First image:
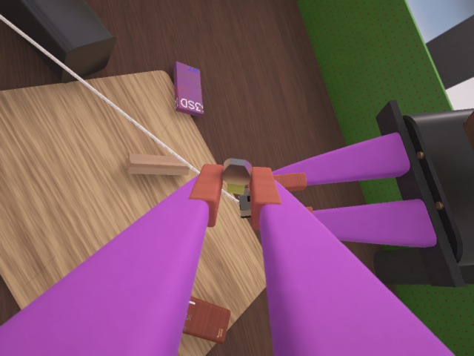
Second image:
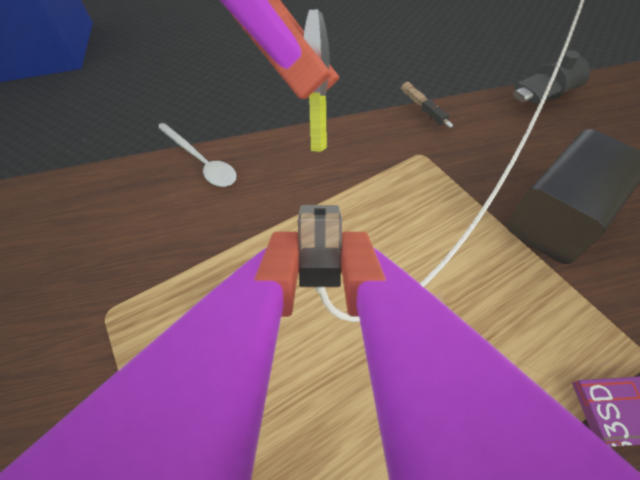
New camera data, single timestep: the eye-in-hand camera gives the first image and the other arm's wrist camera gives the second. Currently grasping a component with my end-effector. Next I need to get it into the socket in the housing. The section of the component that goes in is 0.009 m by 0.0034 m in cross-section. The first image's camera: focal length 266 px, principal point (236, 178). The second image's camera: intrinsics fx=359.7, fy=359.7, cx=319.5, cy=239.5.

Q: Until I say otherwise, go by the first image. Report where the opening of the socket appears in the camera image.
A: (254, 198)

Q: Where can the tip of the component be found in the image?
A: (235, 191)

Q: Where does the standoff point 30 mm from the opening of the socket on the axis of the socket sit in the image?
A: (256, 182)

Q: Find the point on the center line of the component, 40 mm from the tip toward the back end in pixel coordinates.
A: (237, 163)

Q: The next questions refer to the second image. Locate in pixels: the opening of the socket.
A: (319, 211)

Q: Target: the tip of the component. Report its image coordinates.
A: (319, 149)

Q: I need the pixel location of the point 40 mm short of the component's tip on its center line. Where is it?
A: (316, 19)

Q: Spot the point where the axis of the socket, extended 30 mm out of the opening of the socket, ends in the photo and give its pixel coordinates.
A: (319, 118)

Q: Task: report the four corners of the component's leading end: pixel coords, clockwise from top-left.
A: (311, 151), (317, 148), (326, 148), (320, 151)

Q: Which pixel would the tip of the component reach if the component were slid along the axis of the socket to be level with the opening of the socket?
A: (319, 203)

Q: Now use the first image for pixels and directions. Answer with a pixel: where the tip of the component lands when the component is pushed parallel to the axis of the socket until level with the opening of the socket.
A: (236, 200)

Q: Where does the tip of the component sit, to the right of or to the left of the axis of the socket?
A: Left

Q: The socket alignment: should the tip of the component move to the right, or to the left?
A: Right

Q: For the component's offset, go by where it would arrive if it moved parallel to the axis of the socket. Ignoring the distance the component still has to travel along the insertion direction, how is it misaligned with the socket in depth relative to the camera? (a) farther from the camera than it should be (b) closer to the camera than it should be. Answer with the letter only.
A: b

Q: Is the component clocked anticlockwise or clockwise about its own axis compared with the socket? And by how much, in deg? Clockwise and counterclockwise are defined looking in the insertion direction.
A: Clockwise, 13.3 degrees

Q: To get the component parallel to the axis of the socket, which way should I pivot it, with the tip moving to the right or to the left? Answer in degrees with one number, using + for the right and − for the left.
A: +2.8

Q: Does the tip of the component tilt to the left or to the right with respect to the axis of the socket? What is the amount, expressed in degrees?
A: Left, 2.8 degrees

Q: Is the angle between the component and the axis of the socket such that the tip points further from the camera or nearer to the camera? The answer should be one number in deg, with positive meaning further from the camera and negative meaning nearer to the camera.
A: +1.0

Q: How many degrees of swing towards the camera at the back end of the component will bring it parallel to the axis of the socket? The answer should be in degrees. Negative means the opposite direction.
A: -1.0
